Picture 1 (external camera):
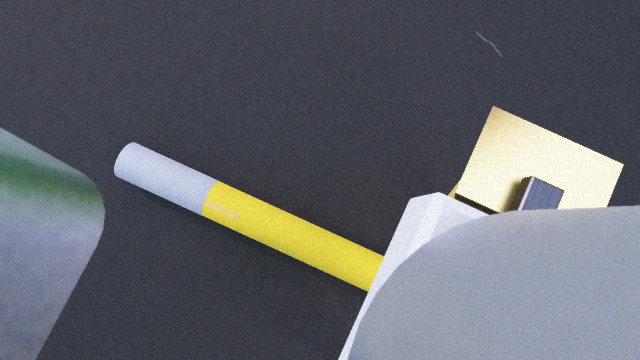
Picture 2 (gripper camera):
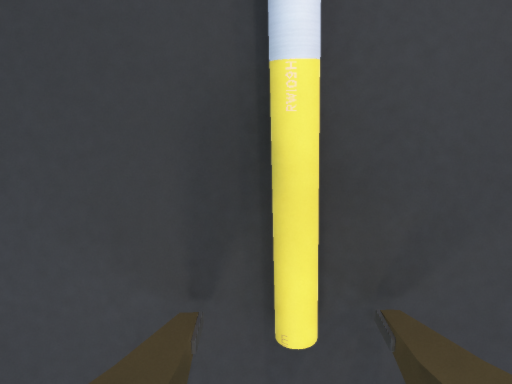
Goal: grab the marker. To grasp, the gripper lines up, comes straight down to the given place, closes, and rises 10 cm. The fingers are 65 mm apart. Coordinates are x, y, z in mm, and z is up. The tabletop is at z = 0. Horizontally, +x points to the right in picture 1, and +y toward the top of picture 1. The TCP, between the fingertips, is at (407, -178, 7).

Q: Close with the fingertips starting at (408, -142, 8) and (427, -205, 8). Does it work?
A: No.
